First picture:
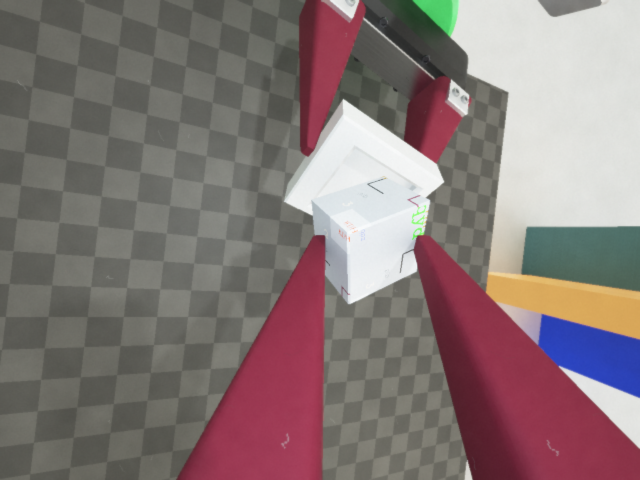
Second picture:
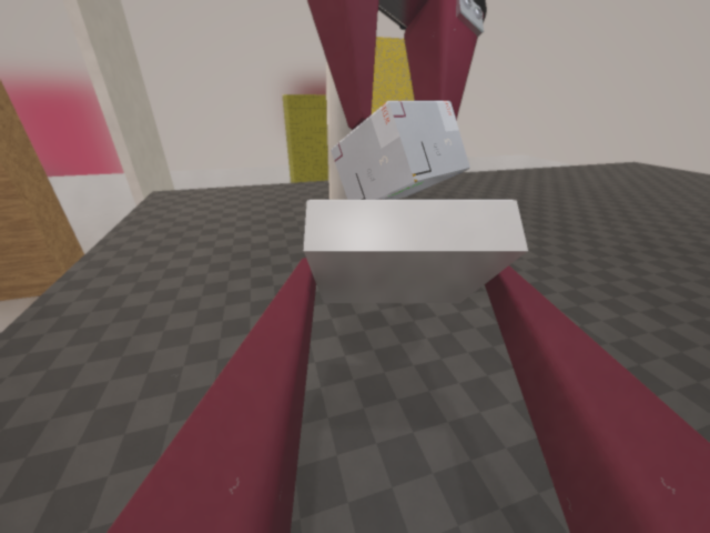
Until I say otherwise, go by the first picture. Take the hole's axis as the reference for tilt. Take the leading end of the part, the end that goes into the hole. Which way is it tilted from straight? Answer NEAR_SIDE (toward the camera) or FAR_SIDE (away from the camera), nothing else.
FAR_SIDE

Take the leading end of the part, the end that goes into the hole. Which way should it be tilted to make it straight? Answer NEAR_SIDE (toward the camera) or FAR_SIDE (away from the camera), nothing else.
NEAR_SIDE

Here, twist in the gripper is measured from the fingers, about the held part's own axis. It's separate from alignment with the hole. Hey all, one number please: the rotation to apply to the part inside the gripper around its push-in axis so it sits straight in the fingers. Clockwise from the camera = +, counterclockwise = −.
4°

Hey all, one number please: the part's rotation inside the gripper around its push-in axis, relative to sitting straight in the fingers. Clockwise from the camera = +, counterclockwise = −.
-4°

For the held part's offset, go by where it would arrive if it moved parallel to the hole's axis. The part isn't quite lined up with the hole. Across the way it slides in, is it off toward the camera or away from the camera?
toward

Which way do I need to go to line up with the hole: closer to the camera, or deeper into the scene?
Deeper into the scene.

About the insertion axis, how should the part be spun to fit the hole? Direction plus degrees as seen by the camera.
CW 34°

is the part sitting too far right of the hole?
no

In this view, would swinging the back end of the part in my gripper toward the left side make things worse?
No

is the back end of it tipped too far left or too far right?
right

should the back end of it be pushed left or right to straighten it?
left
